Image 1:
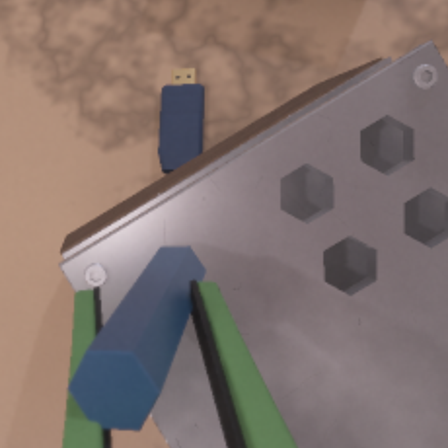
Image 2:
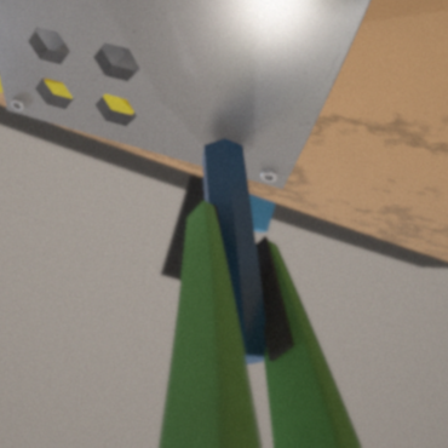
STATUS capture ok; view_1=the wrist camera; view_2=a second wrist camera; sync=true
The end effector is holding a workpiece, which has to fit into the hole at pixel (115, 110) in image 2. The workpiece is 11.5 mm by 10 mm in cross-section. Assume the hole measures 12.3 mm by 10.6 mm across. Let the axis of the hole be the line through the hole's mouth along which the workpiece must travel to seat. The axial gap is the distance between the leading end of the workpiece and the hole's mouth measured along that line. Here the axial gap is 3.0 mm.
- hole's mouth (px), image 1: x=307, y=193
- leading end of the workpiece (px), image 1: x=177, y=270
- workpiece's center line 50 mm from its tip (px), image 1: x=119, y=378
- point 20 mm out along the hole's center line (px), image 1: x=346, y=196
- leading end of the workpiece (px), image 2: x=222, y=151
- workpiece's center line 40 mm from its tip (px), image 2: x=236, y=299
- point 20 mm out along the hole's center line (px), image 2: x=87, y=166
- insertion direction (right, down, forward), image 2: [0.26, -0.74, 0.62]
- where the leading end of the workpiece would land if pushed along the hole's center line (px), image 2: x=224, y=142
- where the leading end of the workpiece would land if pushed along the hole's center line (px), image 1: x=175, y=268
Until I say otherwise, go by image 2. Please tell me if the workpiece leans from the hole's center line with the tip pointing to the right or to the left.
left
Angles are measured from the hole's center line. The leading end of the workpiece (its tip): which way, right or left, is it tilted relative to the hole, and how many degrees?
Left, 17°
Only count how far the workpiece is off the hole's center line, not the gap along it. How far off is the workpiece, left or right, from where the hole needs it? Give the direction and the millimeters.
30 mm right
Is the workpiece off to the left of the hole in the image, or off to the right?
It's off to the right.
